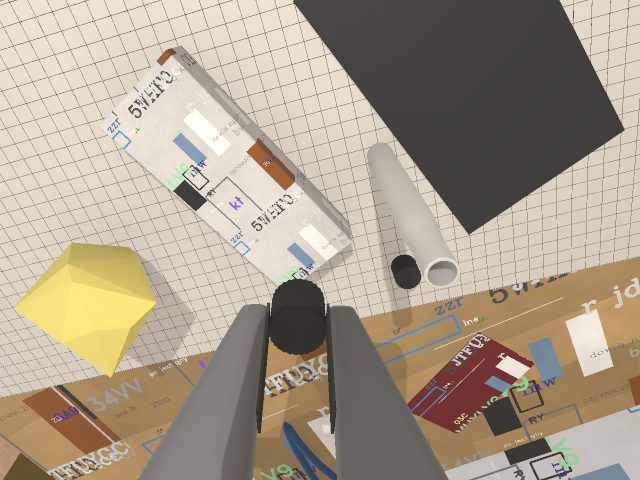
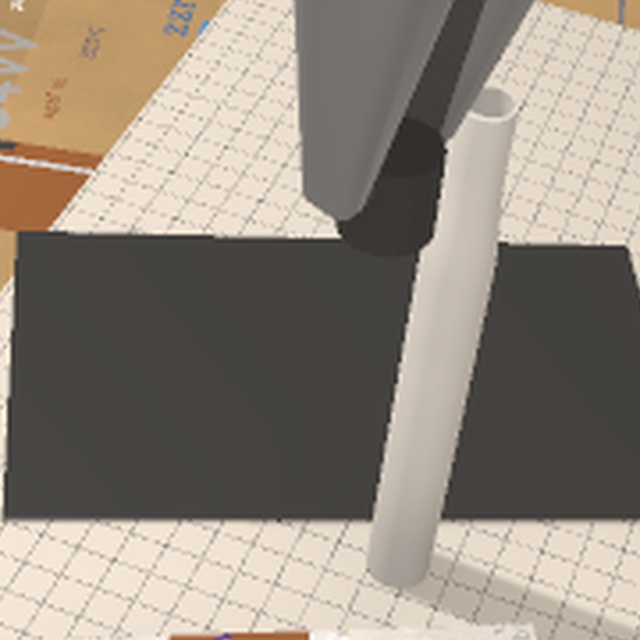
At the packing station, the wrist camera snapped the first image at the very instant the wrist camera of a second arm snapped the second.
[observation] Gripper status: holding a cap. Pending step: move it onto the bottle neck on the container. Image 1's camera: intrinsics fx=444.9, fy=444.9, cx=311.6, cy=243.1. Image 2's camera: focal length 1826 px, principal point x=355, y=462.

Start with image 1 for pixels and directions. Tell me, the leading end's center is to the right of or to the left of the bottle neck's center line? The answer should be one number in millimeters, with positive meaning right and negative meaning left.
-44.4
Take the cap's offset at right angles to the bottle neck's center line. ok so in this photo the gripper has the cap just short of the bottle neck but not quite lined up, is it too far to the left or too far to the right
too far to the left
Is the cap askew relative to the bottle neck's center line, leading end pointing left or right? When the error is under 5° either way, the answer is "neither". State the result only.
neither
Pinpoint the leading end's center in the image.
x=298, y=300
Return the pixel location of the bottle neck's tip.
x=442, y=273
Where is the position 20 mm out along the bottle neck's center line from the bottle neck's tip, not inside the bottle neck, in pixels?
x=463, y=313
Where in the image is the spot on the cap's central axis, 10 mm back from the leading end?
x=298, y=320
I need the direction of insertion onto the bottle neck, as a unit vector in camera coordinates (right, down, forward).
[-0.02, -0.46, 0.89]
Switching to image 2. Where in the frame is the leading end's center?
x=384, y=225
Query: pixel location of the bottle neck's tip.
x=489, y=101
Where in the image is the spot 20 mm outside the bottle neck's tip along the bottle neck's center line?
x=508, y=3
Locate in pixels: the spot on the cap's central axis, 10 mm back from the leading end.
x=391, y=174
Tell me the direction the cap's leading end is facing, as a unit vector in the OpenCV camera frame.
[-0.09, 0.69, 0.72]
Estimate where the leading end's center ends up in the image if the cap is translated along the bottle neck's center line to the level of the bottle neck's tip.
x=382, y=242
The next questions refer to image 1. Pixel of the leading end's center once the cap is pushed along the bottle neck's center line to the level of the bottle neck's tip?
x=298, y=294
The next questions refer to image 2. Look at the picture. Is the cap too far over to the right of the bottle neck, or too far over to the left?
left
